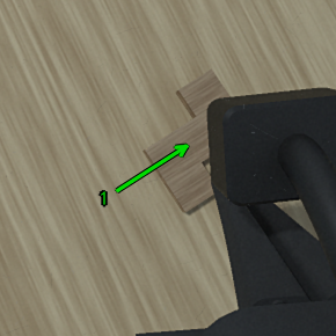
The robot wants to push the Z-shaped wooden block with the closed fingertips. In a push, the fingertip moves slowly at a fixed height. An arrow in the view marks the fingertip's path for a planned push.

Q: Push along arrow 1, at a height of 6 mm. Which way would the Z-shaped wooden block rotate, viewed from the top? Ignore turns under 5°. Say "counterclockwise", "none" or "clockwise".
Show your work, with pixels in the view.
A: The push goes from (117, 190) to (186, 146).
In the view, it goes mostly right.
The center of mass is at (197, 140).
The push's line passes through the center of mass.
Pushing right, through the center of mass, slides it with almost no turn.
Answer: none
